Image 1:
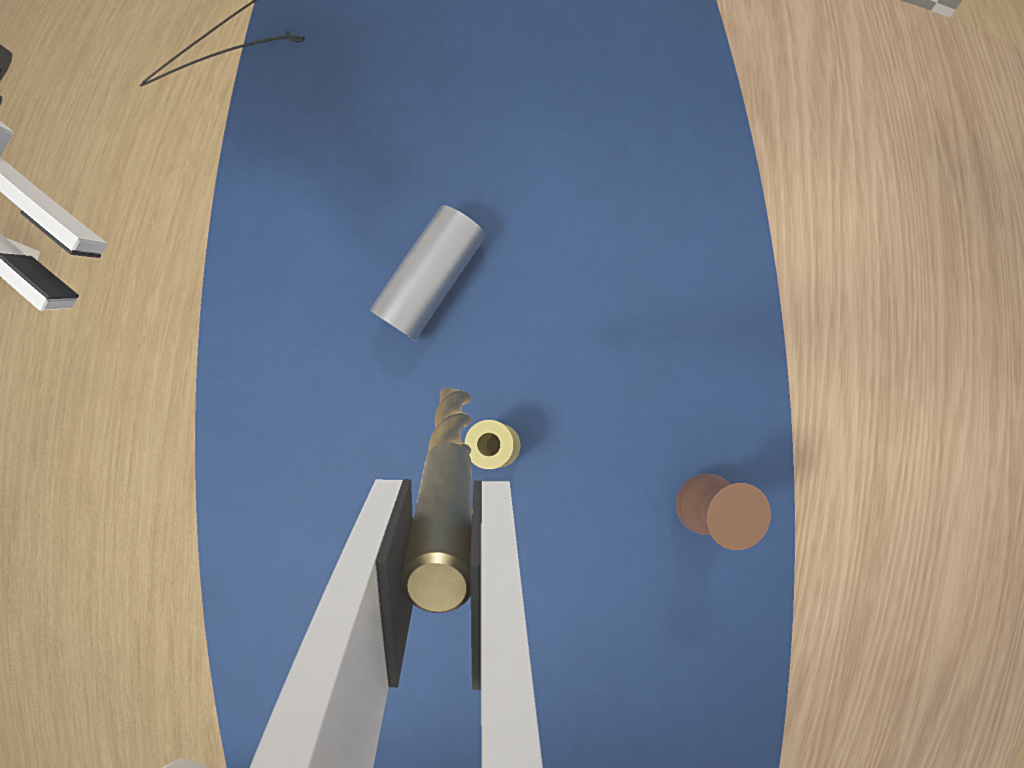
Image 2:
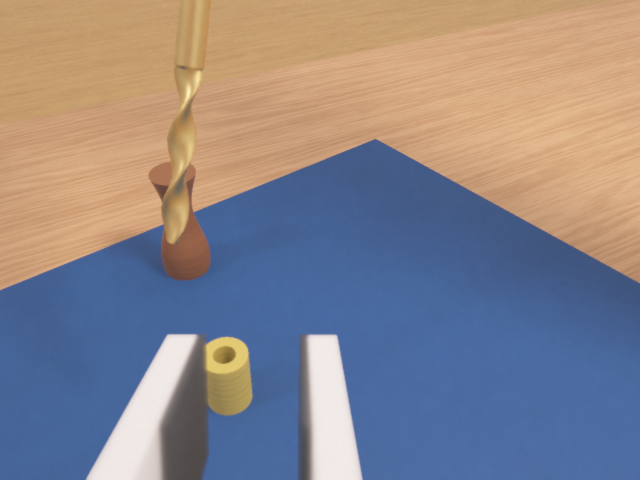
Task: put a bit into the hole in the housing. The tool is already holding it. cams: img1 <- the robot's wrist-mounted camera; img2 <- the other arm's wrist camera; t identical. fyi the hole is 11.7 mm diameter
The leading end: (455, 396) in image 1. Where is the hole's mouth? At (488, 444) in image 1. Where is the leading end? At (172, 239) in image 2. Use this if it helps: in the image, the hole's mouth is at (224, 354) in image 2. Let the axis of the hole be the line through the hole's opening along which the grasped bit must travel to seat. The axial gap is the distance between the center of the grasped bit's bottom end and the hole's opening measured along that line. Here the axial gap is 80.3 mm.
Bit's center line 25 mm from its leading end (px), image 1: (453, 415)
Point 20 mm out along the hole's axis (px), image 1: (481, 443)
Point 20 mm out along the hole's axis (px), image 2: (220, 327)
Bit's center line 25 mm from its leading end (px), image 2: (178, 179)
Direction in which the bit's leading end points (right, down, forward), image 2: [-0.16, 0.94, 0.30]
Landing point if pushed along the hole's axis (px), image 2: (195, 368)
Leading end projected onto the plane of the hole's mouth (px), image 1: (490, 412)
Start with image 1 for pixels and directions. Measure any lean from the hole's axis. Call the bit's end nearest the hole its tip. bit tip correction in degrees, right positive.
10
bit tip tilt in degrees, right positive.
-10
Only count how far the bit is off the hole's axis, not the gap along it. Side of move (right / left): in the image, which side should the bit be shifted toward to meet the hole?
Left
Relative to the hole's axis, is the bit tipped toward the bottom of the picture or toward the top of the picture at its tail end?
Down
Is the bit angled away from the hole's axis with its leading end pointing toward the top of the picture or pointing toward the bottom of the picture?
Up
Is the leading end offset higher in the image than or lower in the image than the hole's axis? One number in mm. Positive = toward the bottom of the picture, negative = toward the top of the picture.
-15.6
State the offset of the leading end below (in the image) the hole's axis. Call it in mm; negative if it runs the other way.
-15.6
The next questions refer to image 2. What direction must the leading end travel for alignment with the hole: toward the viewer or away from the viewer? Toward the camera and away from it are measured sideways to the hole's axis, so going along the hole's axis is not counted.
Away
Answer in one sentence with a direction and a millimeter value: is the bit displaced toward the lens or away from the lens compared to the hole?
It is displaced 5.2 mm toward the lens.
